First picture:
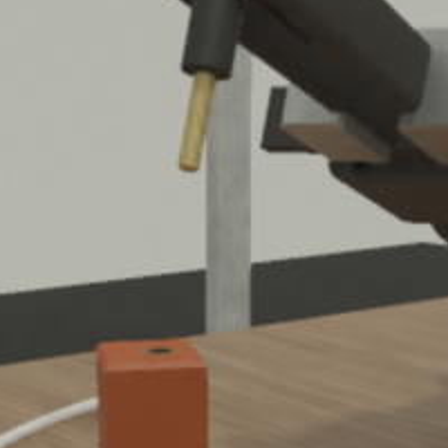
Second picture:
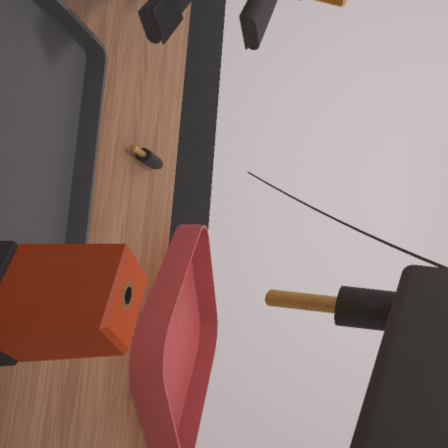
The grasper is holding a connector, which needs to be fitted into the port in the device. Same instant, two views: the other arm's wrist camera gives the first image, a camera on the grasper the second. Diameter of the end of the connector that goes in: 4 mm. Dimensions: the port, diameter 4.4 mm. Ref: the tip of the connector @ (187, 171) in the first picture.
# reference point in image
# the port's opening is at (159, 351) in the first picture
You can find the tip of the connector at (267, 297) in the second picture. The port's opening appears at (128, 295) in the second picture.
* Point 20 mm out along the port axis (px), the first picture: (157, 242)
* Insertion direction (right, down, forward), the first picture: [0.03, 0.96, 0.28]
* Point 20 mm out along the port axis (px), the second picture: (219, 292)
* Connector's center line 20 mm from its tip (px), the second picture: (347, 306)
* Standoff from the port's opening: 32.1 mm
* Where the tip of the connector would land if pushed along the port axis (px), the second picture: (114, 302)
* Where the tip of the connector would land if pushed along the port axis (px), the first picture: (189, 344)
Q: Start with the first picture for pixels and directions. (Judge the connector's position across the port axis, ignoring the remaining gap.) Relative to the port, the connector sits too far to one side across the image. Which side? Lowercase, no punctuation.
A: right
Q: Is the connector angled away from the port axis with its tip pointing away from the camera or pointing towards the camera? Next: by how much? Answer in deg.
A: Towards, 16.3 degrees
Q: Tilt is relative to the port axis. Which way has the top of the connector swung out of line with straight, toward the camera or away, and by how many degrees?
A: Away from the camera, 16.3°
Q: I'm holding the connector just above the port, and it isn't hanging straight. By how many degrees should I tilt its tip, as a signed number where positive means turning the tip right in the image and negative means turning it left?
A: 10.9°
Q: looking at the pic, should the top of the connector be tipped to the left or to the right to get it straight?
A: left
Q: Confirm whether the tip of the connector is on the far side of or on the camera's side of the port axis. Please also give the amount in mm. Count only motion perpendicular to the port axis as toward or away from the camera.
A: Far side, 5.1 mm
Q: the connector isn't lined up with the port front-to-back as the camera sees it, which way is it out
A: back, away from the camera
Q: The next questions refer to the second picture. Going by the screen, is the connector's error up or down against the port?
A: The error is down on the screen.
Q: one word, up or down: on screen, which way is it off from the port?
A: down
